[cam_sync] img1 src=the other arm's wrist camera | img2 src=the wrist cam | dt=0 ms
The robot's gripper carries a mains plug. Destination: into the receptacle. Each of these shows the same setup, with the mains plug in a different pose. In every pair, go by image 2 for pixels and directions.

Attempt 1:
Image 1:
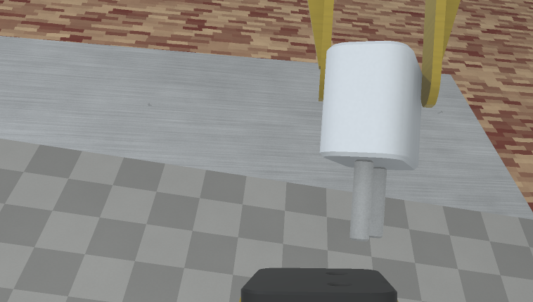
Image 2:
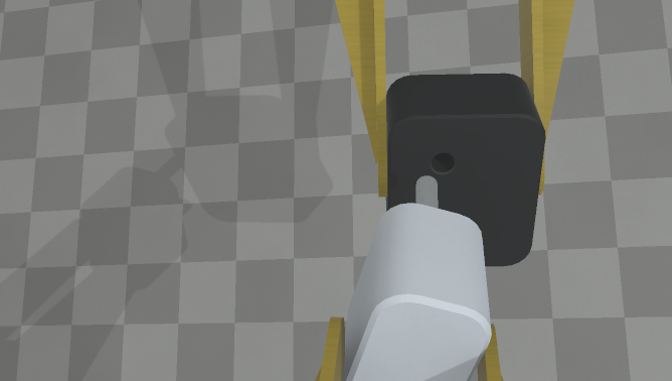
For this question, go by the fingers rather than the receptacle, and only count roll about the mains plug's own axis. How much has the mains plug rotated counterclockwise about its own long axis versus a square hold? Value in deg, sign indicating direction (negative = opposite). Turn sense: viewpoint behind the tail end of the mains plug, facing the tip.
-16
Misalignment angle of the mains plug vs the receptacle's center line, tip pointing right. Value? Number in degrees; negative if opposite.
4
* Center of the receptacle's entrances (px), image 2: (441, 198)

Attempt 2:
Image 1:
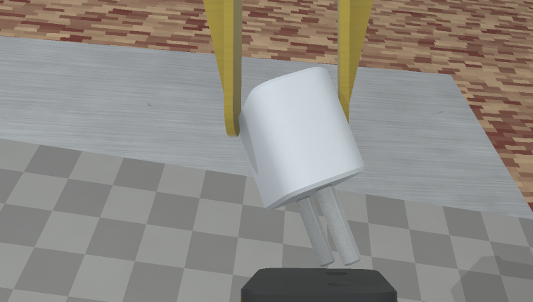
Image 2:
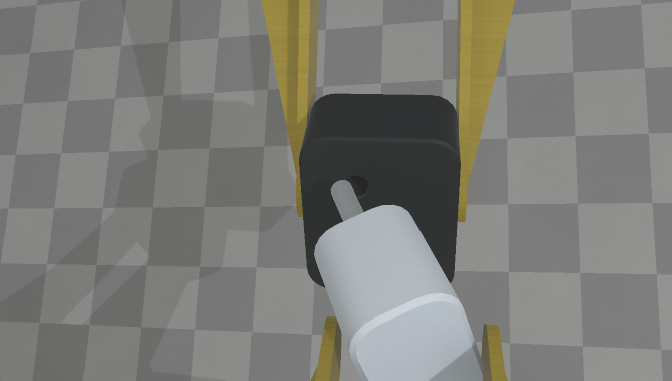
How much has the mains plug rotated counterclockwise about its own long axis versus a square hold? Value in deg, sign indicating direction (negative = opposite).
17
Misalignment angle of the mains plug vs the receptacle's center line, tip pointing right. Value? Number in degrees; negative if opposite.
-21
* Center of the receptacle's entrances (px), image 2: (357, 222)

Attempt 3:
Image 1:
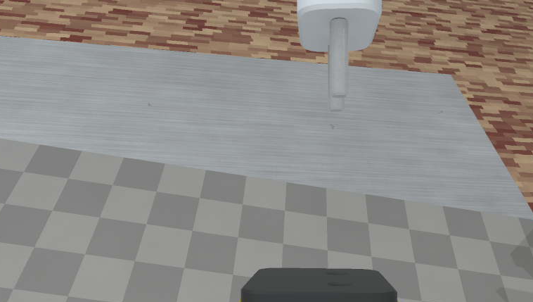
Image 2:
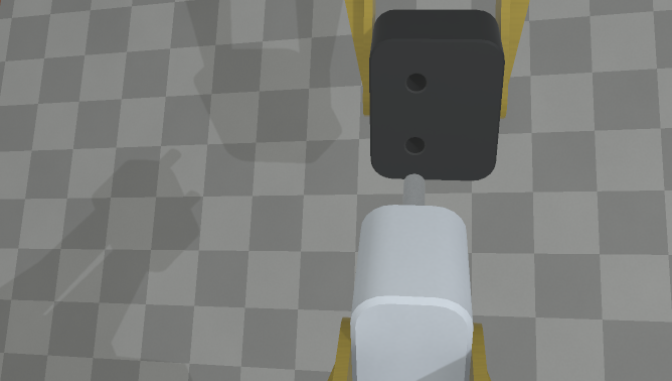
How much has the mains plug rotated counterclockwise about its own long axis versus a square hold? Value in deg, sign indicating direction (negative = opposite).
0
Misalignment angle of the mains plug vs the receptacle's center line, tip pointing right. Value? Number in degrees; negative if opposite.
0
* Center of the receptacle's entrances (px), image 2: (415, 115)

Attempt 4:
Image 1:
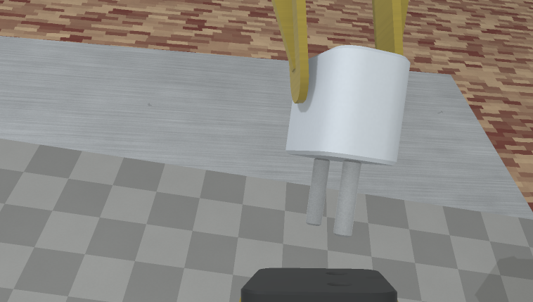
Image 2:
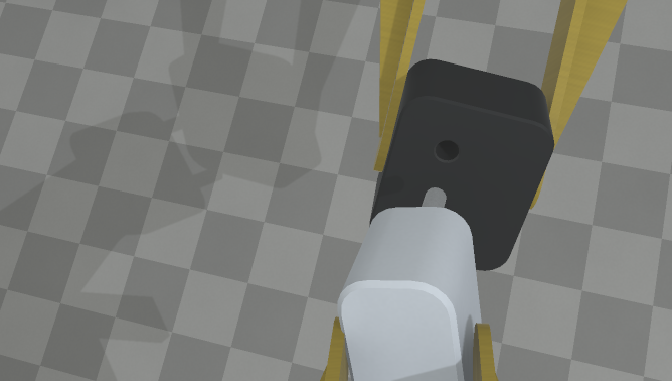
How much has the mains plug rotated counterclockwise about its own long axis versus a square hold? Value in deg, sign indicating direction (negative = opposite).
8
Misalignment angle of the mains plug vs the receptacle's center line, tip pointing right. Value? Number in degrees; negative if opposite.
7
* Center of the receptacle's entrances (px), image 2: (435, 186)

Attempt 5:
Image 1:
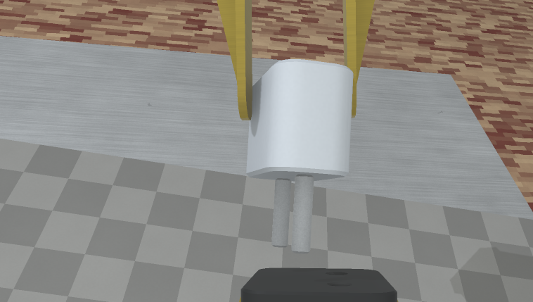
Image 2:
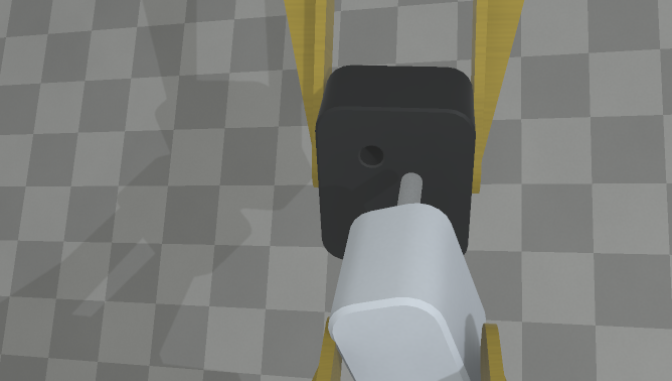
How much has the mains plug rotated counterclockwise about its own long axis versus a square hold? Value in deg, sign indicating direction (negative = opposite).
19
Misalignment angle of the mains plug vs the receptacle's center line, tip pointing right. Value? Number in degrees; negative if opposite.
3
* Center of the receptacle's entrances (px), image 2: (372, 192)
